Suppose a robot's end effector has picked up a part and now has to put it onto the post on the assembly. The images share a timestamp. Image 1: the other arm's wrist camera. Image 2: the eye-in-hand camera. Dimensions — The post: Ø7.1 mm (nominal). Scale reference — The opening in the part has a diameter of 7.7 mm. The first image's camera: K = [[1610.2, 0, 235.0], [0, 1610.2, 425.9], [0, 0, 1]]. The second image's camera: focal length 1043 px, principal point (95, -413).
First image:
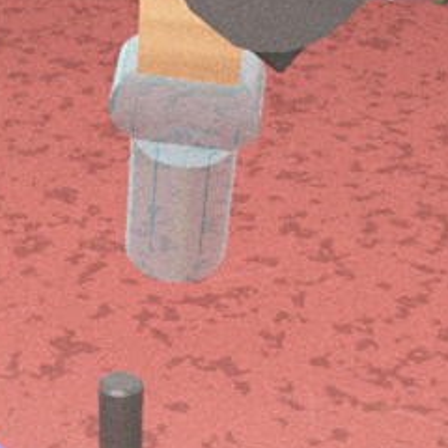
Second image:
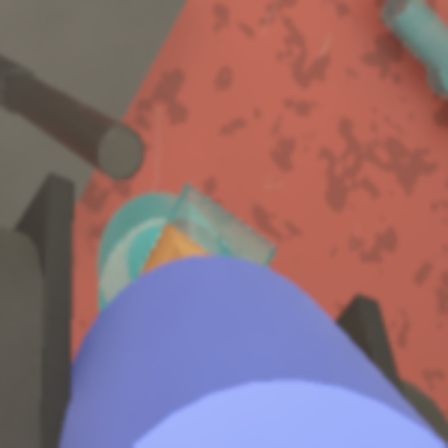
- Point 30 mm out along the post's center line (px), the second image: (204, 203)
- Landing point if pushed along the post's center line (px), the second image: (101, 215)
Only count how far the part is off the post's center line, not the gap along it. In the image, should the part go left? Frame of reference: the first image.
Yes
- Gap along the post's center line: 23.1 mm
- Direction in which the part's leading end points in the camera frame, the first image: [-0.09, 0.62, 0.78]
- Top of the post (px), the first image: (120, 380)
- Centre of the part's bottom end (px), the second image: (159, 262)
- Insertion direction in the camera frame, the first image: [-0.04, 0.83, 0.55]
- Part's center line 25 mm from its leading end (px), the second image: (174, 308)
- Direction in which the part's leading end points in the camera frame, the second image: [0.00, 0.41, 0.91]
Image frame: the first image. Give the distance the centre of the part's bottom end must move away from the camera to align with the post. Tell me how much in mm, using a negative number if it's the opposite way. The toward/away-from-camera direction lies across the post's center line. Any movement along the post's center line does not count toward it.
-0.5
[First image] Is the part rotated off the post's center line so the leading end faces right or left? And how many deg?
2° left
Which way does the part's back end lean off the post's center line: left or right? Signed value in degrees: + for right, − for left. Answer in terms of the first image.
+2
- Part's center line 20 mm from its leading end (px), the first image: (184, 145)
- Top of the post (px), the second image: (122, 154)
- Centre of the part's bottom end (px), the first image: (175, 247)
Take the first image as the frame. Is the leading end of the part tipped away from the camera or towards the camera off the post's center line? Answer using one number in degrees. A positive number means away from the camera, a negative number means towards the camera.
+18
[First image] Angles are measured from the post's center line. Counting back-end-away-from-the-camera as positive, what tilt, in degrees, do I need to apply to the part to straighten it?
18 degrees
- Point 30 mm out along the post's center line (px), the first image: (120, 206)
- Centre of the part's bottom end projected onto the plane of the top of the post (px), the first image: (172, 379)
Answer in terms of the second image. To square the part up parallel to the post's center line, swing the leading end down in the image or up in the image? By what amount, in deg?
6° up
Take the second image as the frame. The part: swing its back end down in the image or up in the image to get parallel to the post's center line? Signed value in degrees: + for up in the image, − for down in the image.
-6
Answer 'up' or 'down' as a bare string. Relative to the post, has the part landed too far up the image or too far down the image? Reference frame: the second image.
down
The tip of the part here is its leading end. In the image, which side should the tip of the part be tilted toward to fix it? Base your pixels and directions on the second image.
Left
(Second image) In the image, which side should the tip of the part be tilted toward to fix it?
Left
